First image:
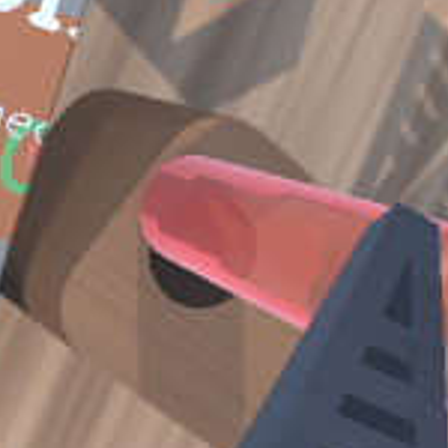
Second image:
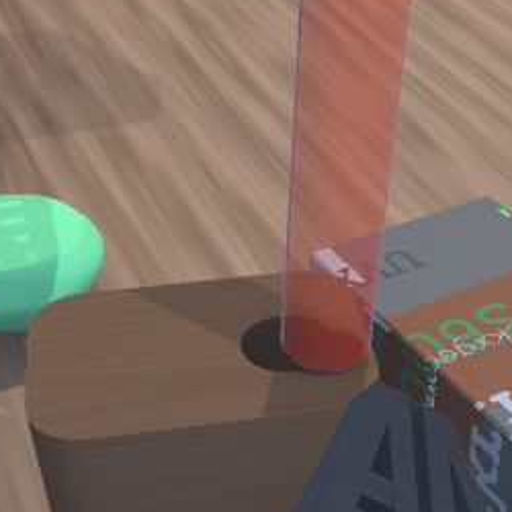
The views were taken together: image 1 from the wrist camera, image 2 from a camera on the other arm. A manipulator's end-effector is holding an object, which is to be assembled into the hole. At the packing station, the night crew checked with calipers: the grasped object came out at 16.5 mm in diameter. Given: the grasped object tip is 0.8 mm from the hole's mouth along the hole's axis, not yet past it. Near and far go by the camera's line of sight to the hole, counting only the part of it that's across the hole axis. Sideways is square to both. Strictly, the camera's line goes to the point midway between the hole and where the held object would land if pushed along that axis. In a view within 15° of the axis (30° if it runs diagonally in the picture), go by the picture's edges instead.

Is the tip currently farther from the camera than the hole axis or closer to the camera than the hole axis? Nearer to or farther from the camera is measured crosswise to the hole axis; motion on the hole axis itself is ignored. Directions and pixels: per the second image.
Closer
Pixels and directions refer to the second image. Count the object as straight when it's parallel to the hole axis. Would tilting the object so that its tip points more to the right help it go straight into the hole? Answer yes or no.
yes
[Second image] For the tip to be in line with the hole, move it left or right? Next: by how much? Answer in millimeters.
Left, 6.8 mm
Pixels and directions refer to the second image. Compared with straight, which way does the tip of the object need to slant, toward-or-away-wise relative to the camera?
Away from the camera
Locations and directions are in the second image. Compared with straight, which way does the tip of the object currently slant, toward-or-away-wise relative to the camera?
Toward the camera
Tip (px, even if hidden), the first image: (191, 209)
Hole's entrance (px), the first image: (204, 252)
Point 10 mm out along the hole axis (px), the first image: (230, 264)
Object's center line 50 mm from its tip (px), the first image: (314, 257)
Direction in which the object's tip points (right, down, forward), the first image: [-0.46, -0.17, 0.87]
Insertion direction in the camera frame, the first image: [-0.53, -0.21, 0.82]
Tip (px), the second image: (325, 347)
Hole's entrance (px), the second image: (288, 342)
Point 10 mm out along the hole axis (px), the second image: (286, 298)
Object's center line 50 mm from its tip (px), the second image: (347, 83)
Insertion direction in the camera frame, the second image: [-0.01, 0.75, 0.66]
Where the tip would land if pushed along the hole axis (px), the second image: (325, 351)
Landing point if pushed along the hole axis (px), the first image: (189, 208)
